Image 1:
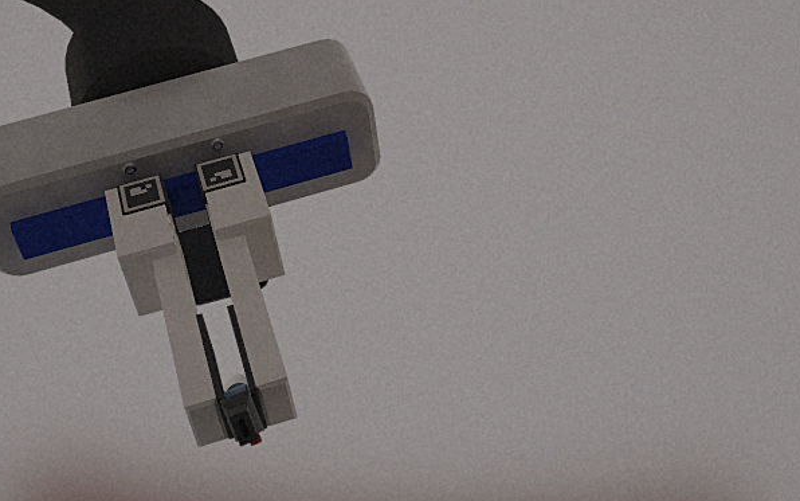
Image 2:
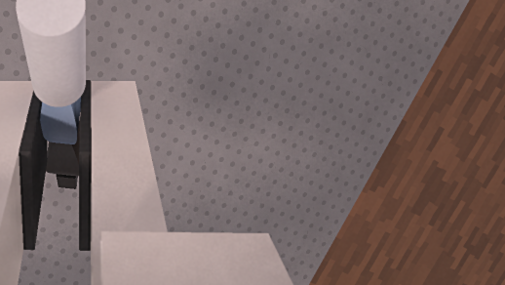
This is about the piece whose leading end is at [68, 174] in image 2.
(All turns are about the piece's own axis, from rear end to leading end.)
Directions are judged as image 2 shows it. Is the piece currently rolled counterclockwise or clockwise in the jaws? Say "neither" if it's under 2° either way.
clockwise
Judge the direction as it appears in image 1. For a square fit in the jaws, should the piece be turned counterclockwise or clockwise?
clockwise
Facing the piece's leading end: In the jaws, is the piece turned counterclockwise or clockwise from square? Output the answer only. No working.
counterclockwise
